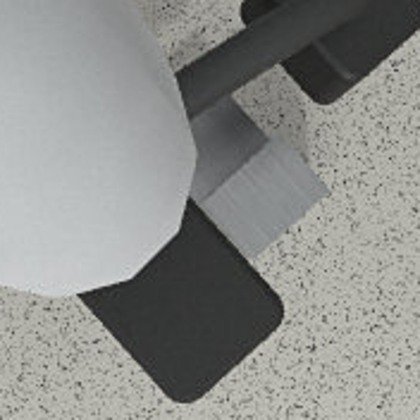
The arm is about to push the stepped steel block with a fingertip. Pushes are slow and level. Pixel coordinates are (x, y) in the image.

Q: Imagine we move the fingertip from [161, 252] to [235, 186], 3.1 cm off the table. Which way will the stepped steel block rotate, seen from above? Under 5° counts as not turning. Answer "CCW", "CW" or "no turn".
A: no turn
